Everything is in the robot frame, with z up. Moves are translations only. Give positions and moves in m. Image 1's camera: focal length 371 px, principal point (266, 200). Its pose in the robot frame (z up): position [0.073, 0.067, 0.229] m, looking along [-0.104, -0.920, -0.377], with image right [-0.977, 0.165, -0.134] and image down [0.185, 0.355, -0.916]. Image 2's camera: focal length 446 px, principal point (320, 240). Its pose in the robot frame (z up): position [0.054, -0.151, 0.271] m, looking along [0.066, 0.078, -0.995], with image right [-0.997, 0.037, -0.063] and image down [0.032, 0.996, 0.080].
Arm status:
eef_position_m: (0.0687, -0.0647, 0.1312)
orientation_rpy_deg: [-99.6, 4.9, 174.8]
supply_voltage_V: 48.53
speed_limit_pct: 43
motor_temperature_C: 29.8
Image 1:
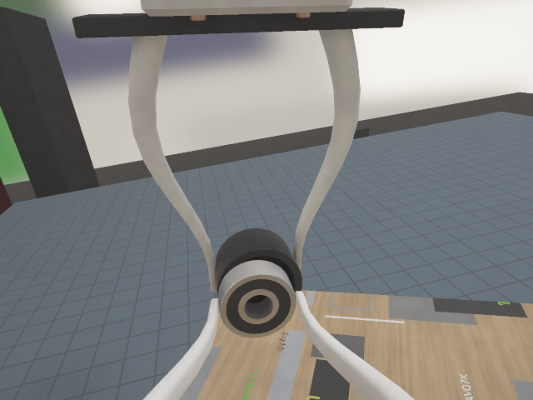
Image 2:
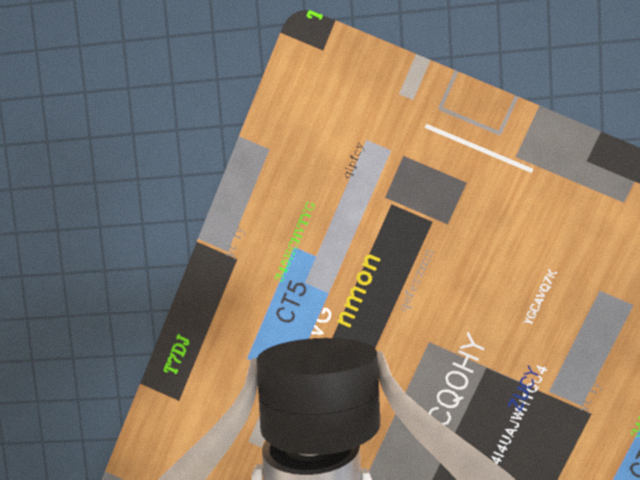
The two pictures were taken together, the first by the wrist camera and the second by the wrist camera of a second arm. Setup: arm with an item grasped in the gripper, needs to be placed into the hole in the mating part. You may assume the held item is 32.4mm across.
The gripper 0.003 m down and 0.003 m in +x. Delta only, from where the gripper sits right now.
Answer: (0.0030, 0.0000, -0.0030)

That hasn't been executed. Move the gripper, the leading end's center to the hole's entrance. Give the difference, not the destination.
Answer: (-0.0032, -0.0060, -0.0028)

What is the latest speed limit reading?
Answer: 43%
